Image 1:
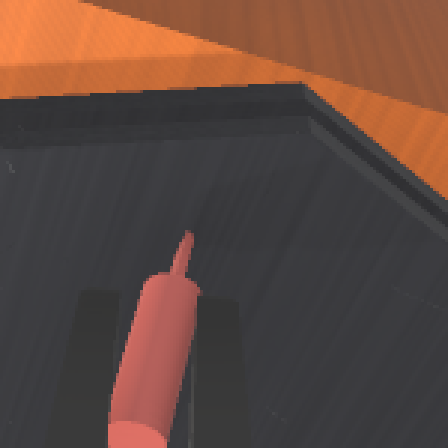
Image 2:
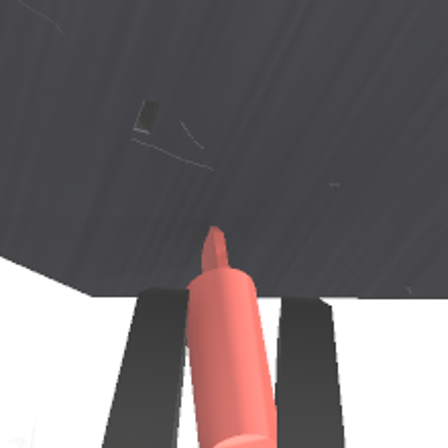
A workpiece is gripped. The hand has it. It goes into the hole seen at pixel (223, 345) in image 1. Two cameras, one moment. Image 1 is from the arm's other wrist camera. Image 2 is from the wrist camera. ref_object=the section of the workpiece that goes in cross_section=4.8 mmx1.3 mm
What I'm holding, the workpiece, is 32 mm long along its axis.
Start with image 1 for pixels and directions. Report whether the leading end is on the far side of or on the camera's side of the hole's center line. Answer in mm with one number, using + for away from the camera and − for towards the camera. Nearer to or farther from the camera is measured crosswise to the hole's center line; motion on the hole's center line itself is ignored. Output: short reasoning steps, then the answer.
Image 1: leading end at (186, 238), hole at (223, 345)
Image 2: leading end at (210, 235), hole at (147, 116)
Let g be the gap along the axis, d the offset away from image 1's camera, and s the offset to the right in image 1
s ≈ -5.3 mm
In image 1 it looks -15.1 mm out along the axis: 0.69 g + 0.73 d + 0.02 s = -15.1
In image 2 it looks 12.6 mm out along the axis: 0.79 g - 0.6 d + 0.12 s = 12.6
Solving: g = 0.7 mm, d = -21.2 mm
=> -21.2
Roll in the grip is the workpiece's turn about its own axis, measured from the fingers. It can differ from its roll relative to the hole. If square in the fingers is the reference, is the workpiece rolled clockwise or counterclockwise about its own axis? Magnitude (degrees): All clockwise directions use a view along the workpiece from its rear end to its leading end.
clockwise, 15°
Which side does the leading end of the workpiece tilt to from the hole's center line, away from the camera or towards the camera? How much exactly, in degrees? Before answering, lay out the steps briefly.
If it were straight, the workpiece would be seen about 37° from end-on
It's seen about 51° from end-on
Its rear end leans 51 - 37 = 14° away from the camera, so its leading end points towards the camera
=> towards, 14°
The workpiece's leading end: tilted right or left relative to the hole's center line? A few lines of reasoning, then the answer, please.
Leading end at (186, 238)
30 mm back along its center line: (137, 425)
If it were straight, that would be at (183, 394)
The difference has a component of 47.7 px left
At about 8.4 px/mm, that's 47.7 / 8.4 = 5.7 mm
Its rear end leans asin(5.7 / 30) = 11° that way, so its leading end points right
=> right
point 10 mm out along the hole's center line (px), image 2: (135, 196)
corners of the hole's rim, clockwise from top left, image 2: (145, 100), (159, 104), (148, 132), (134, 129)
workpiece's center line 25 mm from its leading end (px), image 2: (234, 405)
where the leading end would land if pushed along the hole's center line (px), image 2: (211, 231)
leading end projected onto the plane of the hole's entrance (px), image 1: (187, 235)
